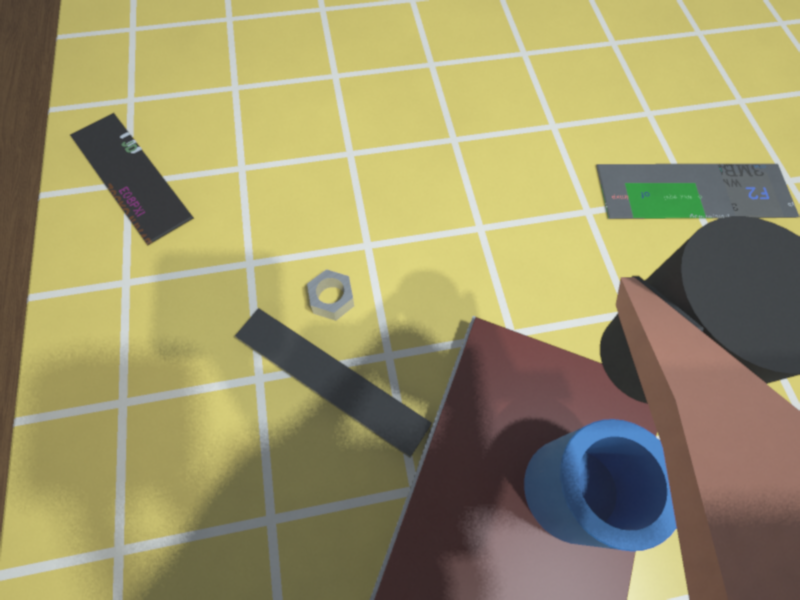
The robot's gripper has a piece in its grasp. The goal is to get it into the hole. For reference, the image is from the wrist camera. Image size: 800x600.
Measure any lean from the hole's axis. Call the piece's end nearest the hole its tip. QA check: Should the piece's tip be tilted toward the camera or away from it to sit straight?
The tip should be tilted 3° away from the camera.

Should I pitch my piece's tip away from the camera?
Yes.

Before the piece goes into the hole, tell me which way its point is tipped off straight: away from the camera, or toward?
Toward

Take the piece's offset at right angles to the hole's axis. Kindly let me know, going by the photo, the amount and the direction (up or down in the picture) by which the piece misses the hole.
Up, 26.0 mm

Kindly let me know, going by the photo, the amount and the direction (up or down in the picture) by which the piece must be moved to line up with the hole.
Down, 26.0 mm

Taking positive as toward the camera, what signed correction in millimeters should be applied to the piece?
-5.7 mm

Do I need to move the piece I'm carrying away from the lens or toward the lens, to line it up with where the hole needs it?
I need to move it away from the lens.
